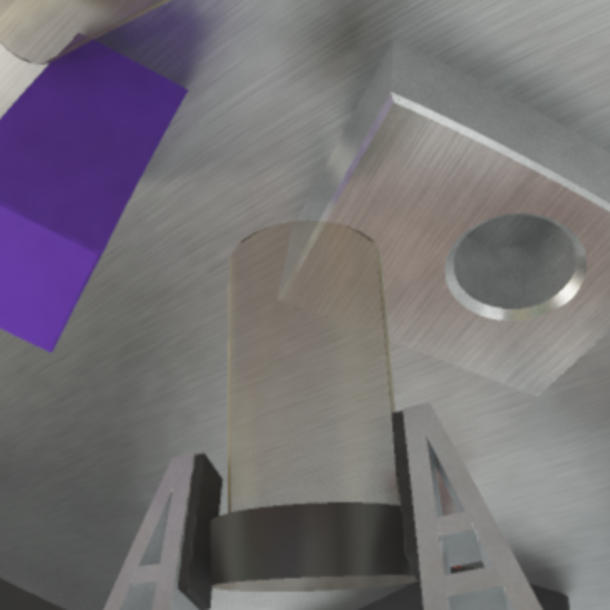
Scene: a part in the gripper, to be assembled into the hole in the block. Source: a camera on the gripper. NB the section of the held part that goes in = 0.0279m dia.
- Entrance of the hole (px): (516, 270)
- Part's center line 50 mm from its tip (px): (316, 534)
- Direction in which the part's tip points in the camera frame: [-0.04, -0.94, 0.35]
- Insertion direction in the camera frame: [0.11, -0.79, 0.61]
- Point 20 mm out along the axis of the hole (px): (525, 334)
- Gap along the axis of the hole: 24 mm
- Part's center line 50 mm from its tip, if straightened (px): (262, 501)
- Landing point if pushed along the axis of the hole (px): (319, 185)
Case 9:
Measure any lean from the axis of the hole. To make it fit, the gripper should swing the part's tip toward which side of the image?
Right
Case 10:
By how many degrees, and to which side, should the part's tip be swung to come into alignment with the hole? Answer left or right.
6 degrees, right
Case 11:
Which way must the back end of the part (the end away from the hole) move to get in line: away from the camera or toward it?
Toward it
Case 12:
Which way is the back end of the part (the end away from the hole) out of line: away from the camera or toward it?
Away from the camera
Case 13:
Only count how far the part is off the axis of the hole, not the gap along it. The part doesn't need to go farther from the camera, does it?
Yes, it does.
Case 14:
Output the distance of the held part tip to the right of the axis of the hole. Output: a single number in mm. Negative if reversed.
-43
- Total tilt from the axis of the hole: 19°
